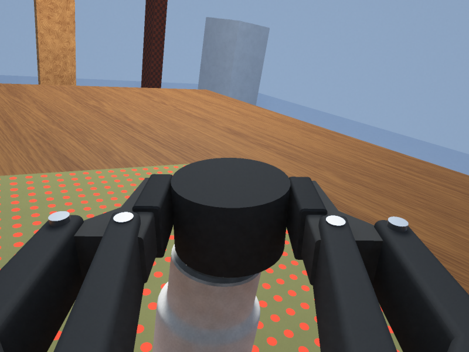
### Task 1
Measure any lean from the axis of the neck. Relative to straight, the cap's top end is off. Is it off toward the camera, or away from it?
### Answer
toward
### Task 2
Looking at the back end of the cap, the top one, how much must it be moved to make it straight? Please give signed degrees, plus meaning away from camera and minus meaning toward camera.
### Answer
+3°
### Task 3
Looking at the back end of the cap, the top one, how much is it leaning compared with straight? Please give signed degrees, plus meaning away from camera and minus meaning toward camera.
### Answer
-3°
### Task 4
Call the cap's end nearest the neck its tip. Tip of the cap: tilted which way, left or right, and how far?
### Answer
8° to the right
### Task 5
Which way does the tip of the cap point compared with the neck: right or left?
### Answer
Right
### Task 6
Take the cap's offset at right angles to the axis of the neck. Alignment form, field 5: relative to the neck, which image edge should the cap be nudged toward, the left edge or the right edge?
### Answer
Left edge
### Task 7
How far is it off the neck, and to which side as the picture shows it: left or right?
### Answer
3 mm to the right
